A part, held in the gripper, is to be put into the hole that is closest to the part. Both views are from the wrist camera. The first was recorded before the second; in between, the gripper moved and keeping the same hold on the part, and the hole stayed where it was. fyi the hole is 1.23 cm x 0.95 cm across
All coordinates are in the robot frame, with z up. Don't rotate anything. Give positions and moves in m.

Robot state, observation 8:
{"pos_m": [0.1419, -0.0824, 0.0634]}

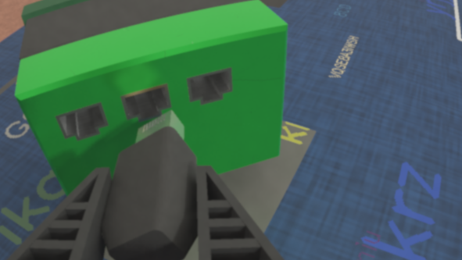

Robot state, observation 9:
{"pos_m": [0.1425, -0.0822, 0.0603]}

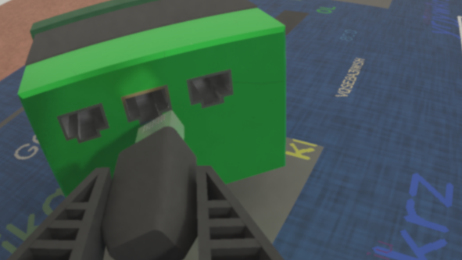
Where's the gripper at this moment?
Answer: [0.1425, -0.0822, 0.0603]
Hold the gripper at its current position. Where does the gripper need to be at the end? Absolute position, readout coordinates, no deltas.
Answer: [0.1425, -0.0822, 0.0603]
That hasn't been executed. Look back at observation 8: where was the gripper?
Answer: [0.1419, -0.0824, 0.0634]
